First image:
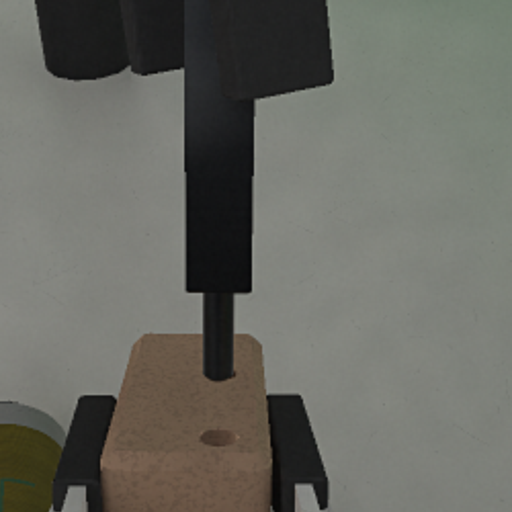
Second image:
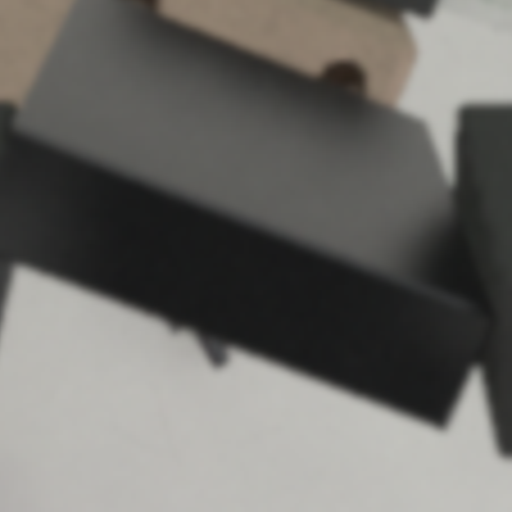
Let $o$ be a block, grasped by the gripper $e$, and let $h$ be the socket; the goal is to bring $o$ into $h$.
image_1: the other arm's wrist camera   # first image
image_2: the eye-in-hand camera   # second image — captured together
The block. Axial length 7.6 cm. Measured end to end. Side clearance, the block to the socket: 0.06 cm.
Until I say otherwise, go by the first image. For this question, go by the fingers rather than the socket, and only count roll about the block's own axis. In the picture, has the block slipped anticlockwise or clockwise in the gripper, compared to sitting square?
clockwise
